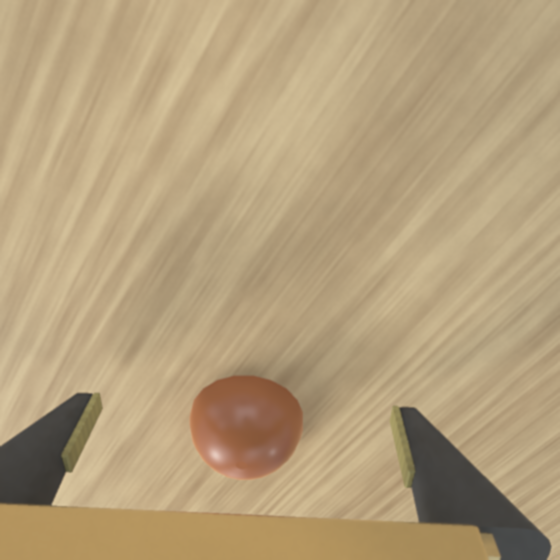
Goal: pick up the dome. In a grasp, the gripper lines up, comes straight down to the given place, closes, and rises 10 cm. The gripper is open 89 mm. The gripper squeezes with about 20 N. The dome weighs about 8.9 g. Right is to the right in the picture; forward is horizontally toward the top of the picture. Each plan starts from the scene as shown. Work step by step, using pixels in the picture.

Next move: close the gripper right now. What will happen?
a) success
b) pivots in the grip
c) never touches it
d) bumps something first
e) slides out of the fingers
Open fingertips: [102, 399] and [390, 412]
Their height above the table: 10 mm
Way in: clear.
The fingers overlap it by 5 mm from their tips.
They meet a corner or a slope.
That's too steep for friction to hold.
Answer: e

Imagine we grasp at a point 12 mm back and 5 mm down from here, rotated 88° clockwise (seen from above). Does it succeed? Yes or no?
Open fingertips: [244, 310] and [252, 510]
Their height above the table: 5 mm
Way in: clear.
The fingers overlap it by 14 mm from their tips.
Width at the pads: 36 mm
Once gripped, the pads press on it about 15° from head-on.
Weight: about 8.9 g
Center of mass: [245, 435], 1 mm horizontally from the middle of where it's gripped
The pads can hold that.
Answer: Yes

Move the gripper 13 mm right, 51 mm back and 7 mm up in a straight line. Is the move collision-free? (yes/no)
Path of the gripper's tip: [246, 406] to [286, 531]
Height above the table: 10 mm to 17 mm
Nothing is in the way.
Answer: yes

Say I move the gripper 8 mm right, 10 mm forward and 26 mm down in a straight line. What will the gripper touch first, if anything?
Path of the gripper's tip: [246, 406] to [274, 331]
Height above the table: 10 mm to -17 mm
After 12 mm, a finger hits the table at [402, 374].
Answer: The table

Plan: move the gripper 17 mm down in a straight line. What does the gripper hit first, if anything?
Path of the gripper's tip: [246, 406] to [250, 371]
Height above the table: 10 mm to -7 mm
After 10 mm, a finger hits the table at [391, 384].
Answer: The table
